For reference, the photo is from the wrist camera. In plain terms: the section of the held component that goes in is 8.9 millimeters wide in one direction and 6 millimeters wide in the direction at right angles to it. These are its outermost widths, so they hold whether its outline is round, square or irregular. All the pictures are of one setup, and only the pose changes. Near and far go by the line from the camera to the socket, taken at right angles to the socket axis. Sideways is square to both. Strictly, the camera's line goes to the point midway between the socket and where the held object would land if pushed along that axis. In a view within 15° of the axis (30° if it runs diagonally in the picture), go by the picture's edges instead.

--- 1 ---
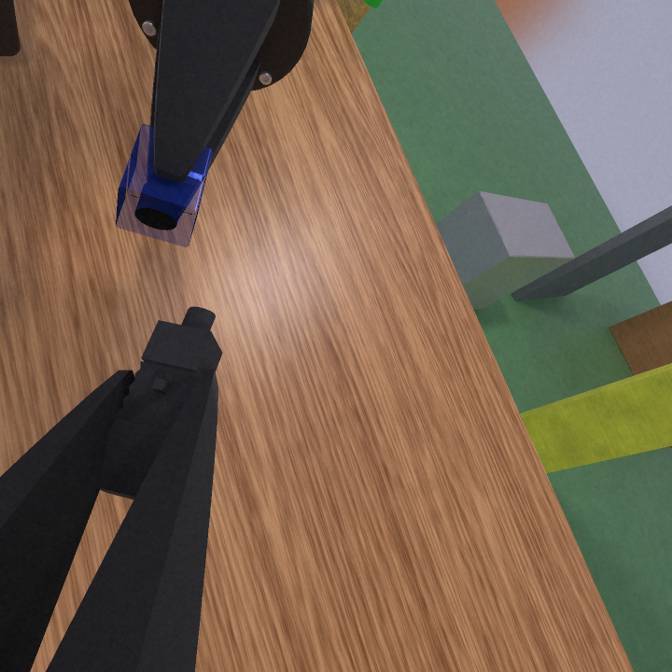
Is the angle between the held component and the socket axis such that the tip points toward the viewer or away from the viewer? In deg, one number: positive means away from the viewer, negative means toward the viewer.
-6

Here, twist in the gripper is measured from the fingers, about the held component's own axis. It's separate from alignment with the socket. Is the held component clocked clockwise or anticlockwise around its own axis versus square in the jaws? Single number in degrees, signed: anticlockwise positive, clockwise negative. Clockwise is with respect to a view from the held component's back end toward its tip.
0

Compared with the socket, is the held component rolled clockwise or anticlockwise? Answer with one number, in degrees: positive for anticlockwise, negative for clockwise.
25

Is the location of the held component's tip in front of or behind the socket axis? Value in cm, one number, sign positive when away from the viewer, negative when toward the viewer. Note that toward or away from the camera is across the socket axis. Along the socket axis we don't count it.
3.01

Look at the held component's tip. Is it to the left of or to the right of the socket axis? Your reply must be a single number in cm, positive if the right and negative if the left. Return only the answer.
1.74

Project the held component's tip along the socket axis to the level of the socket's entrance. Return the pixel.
(205, 297)

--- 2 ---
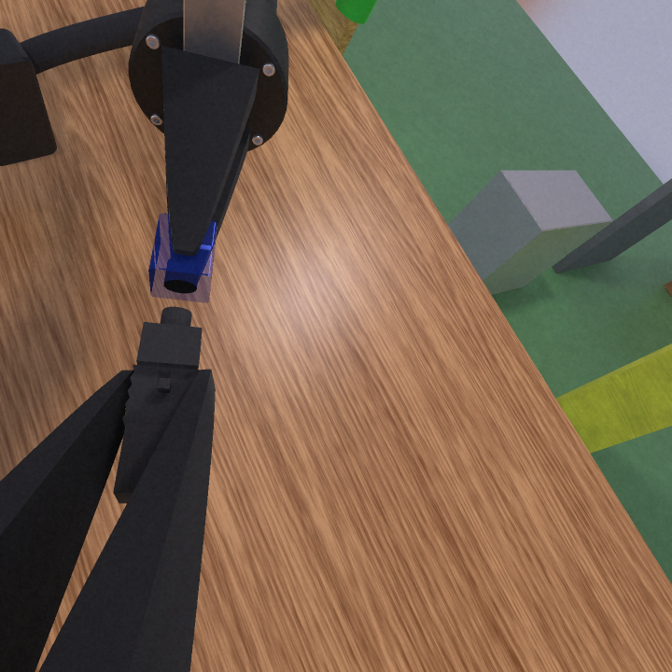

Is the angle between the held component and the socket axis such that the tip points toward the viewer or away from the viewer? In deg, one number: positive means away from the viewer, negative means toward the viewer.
0

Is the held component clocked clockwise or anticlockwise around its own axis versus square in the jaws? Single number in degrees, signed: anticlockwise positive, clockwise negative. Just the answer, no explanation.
-16

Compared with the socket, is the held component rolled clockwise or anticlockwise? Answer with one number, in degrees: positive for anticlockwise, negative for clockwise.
0

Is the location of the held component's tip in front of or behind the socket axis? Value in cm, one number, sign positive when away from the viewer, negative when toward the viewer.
0.03

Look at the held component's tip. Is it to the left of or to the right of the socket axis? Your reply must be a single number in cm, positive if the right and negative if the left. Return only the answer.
0.02

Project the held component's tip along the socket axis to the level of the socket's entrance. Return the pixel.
(180, 287)

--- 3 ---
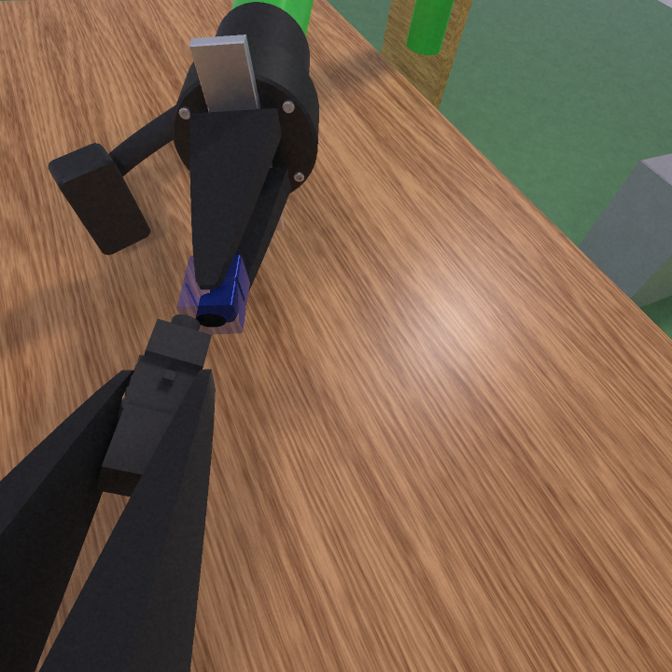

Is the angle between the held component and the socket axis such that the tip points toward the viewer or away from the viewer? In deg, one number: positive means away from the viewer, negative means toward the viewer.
8

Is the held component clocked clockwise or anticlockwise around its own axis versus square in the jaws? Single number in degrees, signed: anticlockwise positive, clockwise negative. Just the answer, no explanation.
-25

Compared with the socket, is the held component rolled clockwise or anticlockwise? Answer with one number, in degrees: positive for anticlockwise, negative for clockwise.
-29

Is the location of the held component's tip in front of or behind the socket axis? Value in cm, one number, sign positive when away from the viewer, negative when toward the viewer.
-0.17

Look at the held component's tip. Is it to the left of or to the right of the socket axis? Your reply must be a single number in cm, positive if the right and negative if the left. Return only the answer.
-0.73

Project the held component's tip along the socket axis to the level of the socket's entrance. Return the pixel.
(188, 312)

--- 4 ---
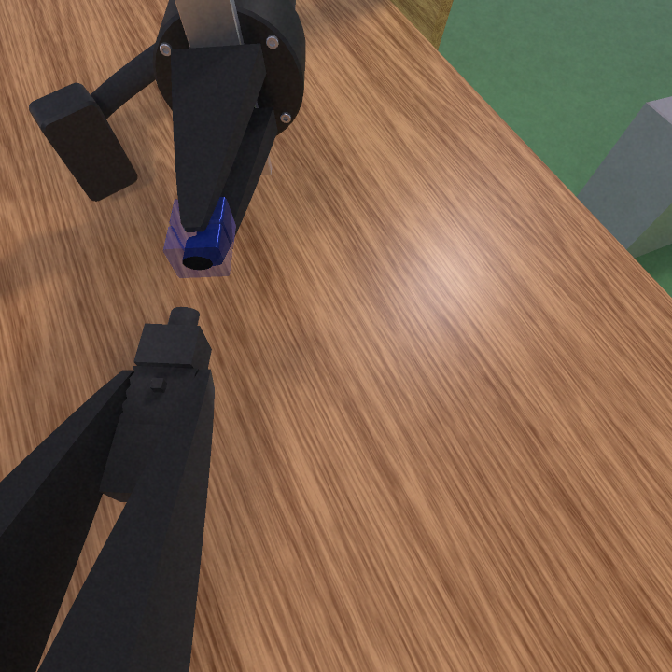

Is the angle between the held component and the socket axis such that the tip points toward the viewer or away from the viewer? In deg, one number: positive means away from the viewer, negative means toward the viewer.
-1

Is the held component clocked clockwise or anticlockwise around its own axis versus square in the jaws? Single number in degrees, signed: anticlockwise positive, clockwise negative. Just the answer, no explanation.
0

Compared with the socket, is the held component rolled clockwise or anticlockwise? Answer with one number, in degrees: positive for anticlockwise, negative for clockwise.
-3

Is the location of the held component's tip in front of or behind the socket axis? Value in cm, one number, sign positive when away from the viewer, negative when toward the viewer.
-0.23

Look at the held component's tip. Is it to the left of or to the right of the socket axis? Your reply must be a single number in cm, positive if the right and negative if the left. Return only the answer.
-0.10

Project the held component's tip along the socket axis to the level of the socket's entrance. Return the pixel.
(195, 258)

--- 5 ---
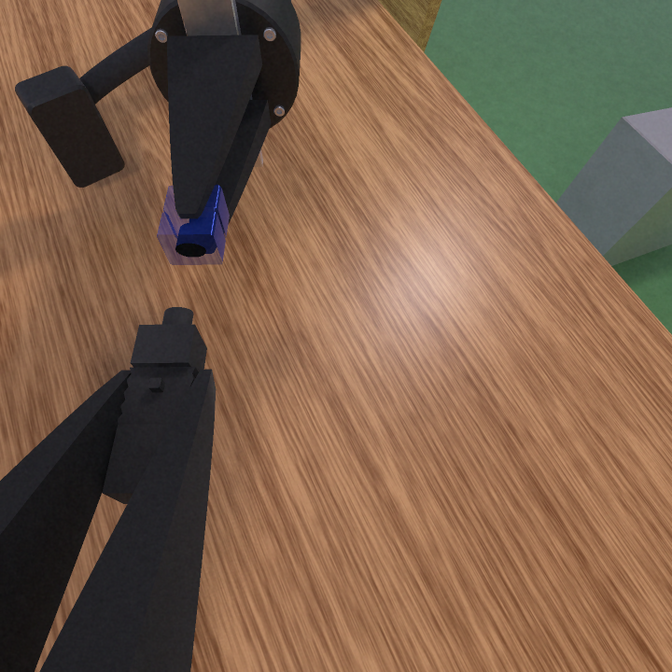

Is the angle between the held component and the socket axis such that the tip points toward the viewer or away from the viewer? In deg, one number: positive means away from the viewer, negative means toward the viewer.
0

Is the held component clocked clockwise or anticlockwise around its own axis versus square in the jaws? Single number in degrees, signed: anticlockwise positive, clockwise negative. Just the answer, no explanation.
0

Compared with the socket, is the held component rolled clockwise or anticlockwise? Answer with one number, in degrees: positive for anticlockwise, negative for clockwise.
0

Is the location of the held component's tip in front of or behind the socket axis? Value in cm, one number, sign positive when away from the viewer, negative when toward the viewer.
0.00

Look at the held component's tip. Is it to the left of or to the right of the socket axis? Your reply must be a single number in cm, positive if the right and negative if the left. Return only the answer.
0.00

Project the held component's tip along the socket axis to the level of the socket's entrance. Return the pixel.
(190, 250)

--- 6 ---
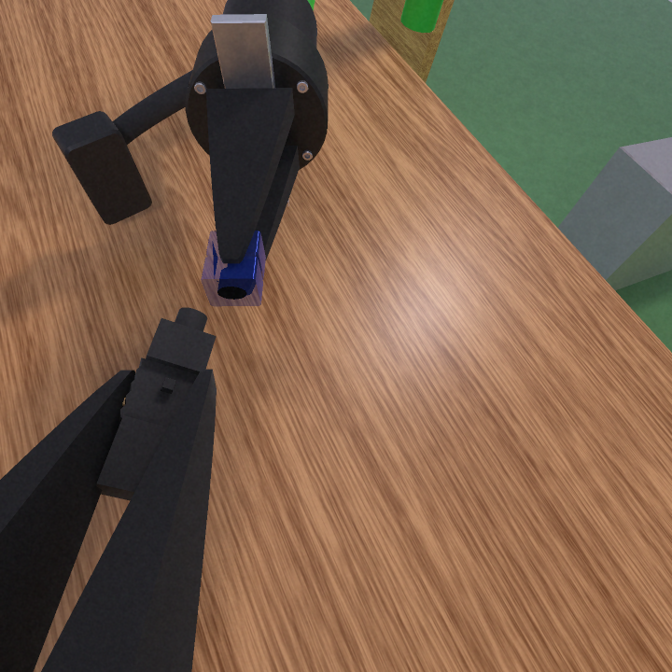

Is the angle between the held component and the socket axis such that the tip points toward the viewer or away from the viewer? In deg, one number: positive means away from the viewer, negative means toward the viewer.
-3

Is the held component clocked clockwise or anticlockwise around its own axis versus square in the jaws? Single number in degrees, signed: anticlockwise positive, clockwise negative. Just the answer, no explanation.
-25

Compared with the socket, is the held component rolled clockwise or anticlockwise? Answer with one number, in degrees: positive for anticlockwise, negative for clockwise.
-25

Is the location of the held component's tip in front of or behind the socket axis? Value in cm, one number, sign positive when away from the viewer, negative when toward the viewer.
-0.82

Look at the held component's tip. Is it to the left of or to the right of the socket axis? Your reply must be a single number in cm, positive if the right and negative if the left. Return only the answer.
-1.09

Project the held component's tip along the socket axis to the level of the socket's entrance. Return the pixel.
(201, 272)

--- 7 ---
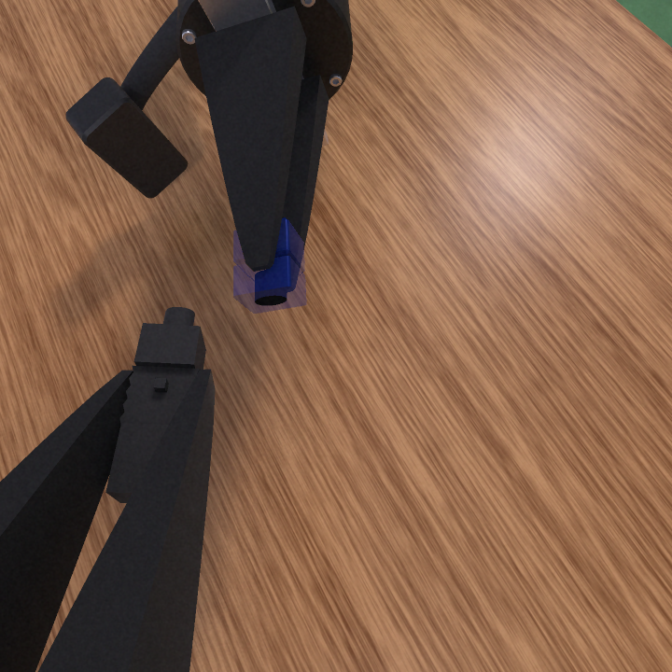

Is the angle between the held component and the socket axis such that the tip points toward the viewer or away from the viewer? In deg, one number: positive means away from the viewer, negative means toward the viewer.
10

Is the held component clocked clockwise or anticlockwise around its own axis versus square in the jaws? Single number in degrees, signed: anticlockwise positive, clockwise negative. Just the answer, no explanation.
-7

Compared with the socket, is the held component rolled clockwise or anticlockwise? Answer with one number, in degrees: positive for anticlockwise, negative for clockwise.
-22

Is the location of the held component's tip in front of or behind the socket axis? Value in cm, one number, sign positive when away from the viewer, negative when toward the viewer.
0.87

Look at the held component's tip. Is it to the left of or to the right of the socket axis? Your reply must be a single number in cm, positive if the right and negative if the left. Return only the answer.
-2.69

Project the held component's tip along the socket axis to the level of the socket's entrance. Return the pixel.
(180, 309)

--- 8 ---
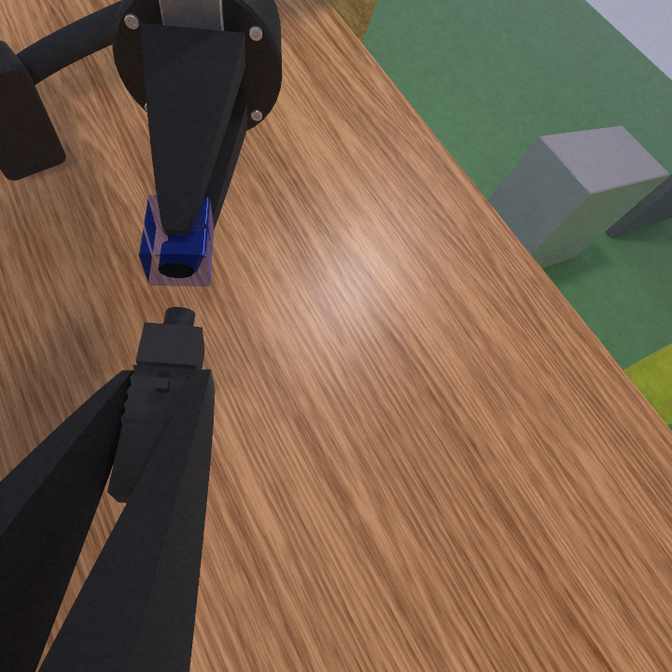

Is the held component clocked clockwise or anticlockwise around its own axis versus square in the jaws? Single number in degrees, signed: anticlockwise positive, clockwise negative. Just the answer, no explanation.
-11

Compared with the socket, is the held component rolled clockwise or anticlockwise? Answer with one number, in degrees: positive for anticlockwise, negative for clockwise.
-3

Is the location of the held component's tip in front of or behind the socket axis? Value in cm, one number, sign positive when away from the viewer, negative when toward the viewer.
1.11

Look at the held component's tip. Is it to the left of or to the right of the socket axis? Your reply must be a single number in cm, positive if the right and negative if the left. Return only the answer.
0.26

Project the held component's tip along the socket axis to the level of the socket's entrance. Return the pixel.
(182, 292)
